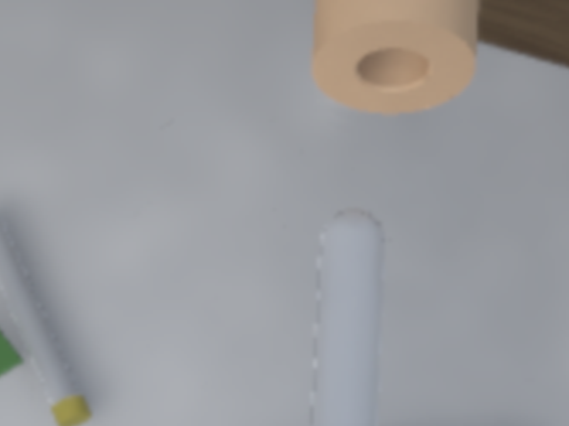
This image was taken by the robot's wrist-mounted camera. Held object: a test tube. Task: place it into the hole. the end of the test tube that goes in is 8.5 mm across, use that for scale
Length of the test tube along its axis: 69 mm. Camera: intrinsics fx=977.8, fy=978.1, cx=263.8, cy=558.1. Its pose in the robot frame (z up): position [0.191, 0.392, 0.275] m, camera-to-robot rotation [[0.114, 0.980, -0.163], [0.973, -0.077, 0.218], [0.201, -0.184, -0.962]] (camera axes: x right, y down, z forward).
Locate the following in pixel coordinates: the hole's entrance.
[392, 70]
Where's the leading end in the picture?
[354, 212]
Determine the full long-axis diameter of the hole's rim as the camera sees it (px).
71 px
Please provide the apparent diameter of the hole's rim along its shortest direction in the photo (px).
40 px
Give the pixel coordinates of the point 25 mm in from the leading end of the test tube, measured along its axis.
[345, 402]
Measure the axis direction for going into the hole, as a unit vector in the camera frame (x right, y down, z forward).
[0.05, -1.00, 0.07]
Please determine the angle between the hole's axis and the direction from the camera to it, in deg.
59°
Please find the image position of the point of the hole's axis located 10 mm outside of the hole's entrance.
[389, 145]
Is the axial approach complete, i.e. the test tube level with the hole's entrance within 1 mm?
No
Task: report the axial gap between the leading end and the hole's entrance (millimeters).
18 mm
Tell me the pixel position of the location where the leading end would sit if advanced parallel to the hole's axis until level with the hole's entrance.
[360, 78]
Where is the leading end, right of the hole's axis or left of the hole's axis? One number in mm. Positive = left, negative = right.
+4
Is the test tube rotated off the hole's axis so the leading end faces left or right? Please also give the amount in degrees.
0°
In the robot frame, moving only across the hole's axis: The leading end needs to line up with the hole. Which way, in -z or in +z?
+z
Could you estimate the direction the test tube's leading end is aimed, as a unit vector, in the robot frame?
[-0.98, 0.14, 0.13]
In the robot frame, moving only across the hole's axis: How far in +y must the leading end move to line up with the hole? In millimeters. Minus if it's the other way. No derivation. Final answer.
+3
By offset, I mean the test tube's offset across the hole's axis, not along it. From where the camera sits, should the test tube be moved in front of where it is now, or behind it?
in front
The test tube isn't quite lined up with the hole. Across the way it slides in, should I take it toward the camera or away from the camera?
toward
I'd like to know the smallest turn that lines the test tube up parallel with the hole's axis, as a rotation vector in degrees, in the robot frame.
[0, 0, 0]
